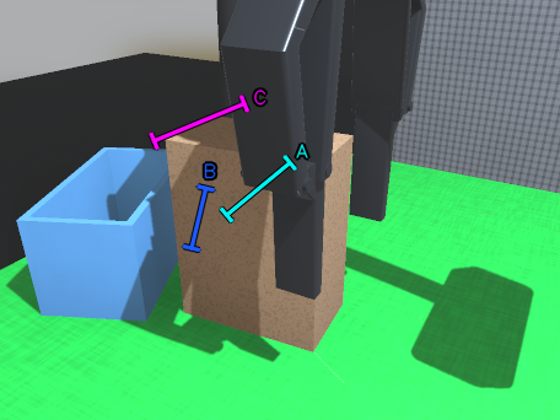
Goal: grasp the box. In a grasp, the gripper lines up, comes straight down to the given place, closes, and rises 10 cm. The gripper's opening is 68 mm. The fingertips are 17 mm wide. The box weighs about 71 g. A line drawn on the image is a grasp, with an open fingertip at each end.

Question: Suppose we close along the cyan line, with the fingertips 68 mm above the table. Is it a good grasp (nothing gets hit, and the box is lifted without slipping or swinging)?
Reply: Yes.
